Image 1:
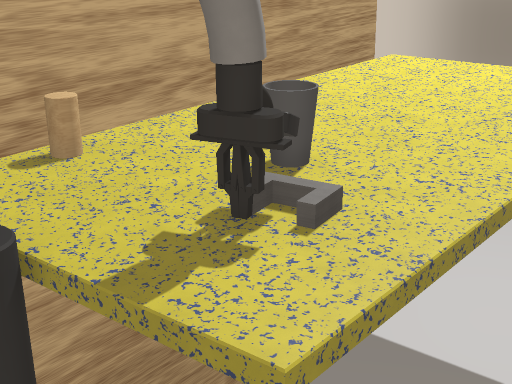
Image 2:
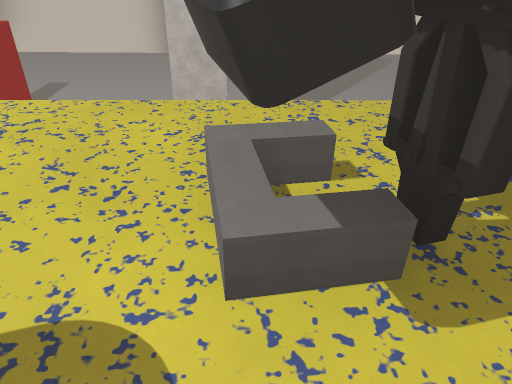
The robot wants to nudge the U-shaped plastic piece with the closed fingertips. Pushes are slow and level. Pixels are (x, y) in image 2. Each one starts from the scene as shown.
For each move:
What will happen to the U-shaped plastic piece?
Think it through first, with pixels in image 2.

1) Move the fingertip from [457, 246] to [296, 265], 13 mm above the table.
Center of mass: [271, 190]
Looking along the push, its line passes 51 mm left of the center of mass.
Pushing on the left turns it clockwise.
Answer: It slides, and turns clockwise by about 35° (seen from above).

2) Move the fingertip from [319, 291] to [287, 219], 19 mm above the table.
Center of mass: [271, 190]
The line of the push goes through the center of mass.
That leaves almost no lever to turn it.
Answer: It slides along with almost no turn.
